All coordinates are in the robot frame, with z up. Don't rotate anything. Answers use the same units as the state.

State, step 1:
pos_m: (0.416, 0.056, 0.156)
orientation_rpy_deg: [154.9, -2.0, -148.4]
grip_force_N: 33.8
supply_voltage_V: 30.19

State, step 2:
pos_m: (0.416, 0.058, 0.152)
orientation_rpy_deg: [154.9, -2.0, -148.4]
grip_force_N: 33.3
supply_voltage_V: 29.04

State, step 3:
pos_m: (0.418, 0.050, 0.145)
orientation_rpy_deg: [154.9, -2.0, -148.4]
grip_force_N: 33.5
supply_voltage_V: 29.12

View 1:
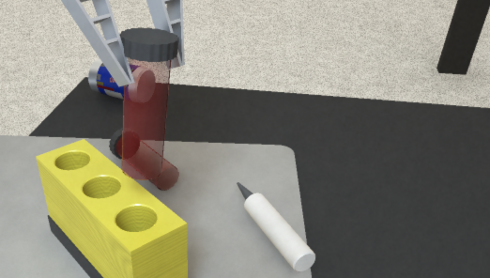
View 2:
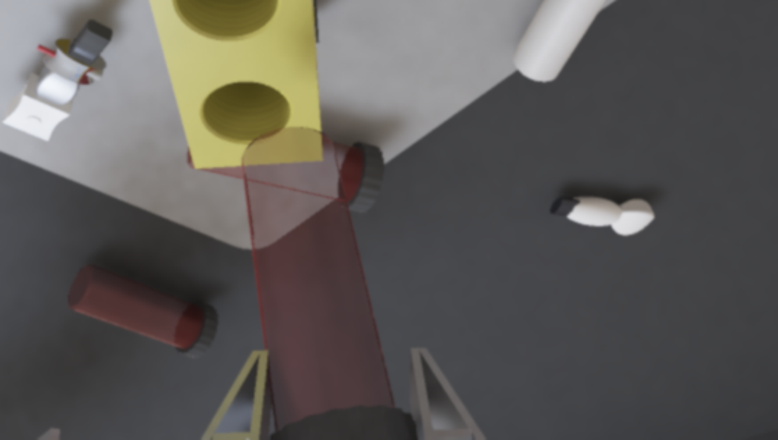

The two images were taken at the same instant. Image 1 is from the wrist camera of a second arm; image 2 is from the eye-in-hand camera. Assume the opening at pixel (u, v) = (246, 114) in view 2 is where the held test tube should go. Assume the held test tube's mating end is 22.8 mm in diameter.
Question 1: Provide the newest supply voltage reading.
29.12 V

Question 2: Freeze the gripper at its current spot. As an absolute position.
(0.418, 0.050, 0.145)

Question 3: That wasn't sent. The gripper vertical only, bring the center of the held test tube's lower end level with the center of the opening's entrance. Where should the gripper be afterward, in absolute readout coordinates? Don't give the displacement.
(0.418, 0.050, 0.123)
